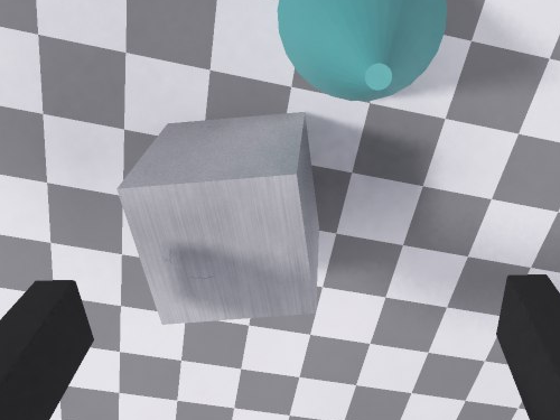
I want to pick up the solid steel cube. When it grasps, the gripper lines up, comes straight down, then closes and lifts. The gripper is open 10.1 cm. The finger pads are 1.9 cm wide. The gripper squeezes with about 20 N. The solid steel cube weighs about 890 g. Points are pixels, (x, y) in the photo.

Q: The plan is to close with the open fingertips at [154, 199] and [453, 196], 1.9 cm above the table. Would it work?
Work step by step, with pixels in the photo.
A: Way in: clear.
The fingers overlap it by 2.9 cm from their tips.
Width at the pads: 4.8 cm
Once gripped, the pads press on it head-on.
Weight: about 890 g
Center of mass: [237, 212], 0.2 cm horizontally from the middle of where it's gripped
The pads can hold that.
Answer: Yes.
